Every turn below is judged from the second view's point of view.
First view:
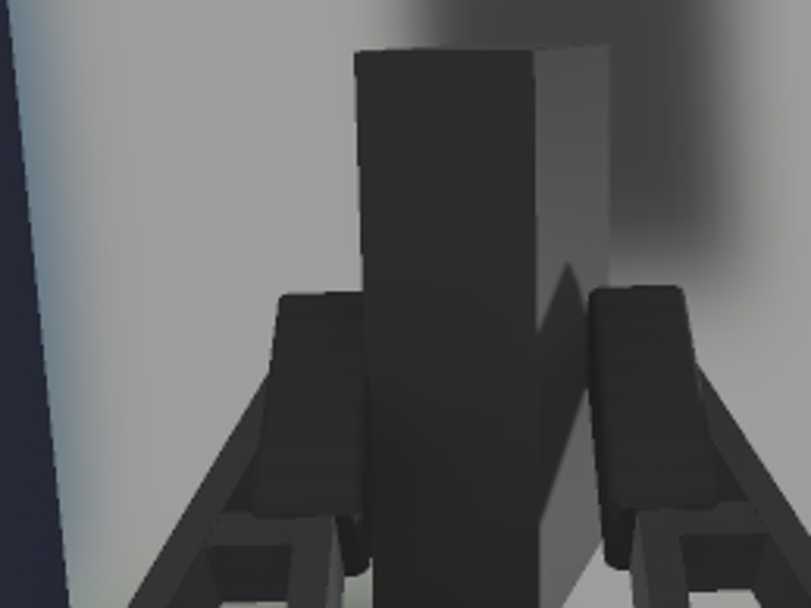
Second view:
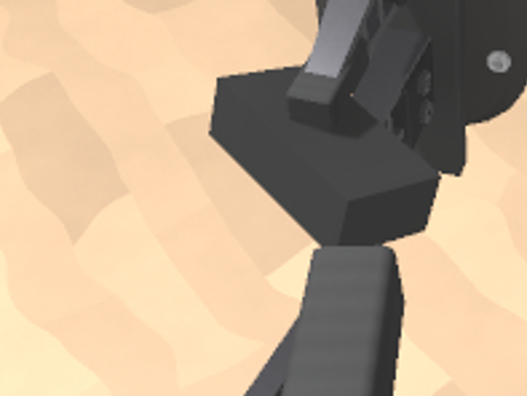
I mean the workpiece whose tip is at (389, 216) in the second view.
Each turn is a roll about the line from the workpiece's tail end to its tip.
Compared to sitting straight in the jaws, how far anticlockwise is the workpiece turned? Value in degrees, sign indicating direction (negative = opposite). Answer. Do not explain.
-19
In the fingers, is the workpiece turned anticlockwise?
no
